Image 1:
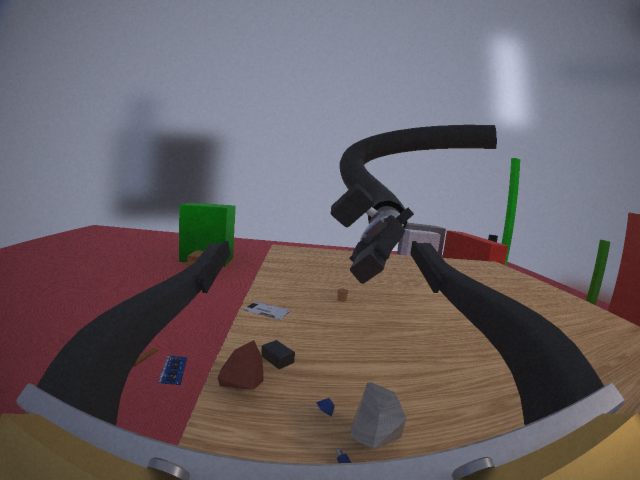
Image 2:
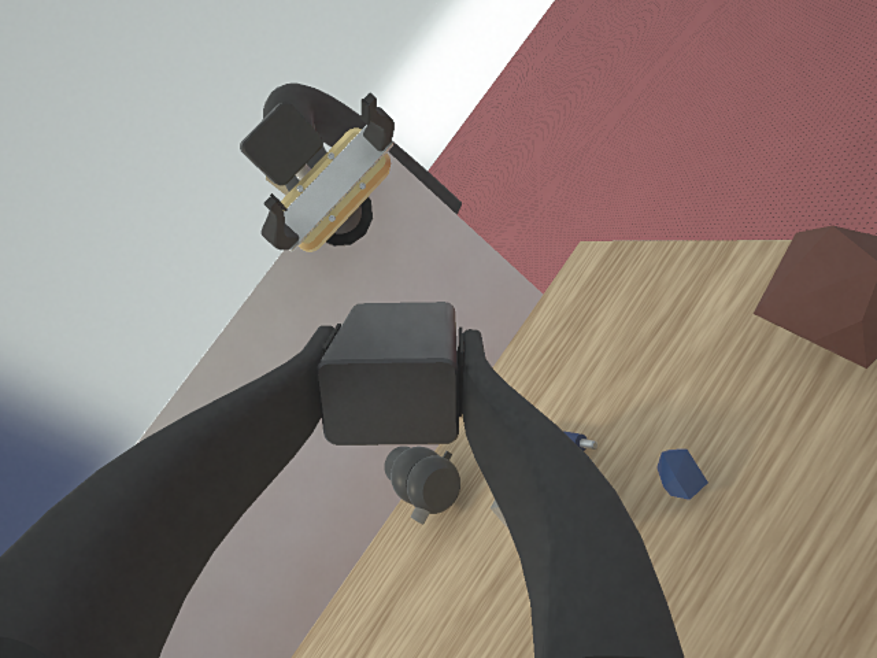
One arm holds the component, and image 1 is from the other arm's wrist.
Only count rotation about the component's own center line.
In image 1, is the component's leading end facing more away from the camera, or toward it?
toward

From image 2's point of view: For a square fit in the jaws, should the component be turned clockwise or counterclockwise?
clockwise

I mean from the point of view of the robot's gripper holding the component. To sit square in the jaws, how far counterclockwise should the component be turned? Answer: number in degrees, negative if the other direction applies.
-2.7

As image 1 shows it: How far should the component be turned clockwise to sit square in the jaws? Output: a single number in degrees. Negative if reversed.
-2.7
